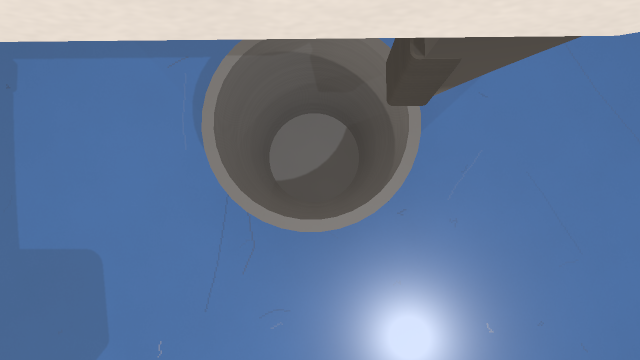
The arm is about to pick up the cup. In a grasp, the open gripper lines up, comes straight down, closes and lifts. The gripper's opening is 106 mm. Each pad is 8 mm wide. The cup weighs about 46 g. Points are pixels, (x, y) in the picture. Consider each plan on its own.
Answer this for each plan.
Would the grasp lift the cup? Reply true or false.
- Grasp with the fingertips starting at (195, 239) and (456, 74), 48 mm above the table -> true
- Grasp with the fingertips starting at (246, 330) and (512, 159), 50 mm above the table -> false
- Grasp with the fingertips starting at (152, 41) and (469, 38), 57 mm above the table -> false
